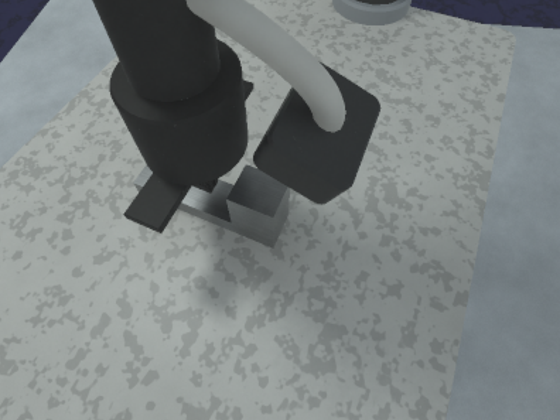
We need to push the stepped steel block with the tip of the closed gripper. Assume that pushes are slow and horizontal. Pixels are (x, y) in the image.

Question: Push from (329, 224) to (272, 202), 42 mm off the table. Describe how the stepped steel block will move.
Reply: It slides along with almost no turn.

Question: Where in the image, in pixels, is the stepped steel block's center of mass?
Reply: (228, 200)

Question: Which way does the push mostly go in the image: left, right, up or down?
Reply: left
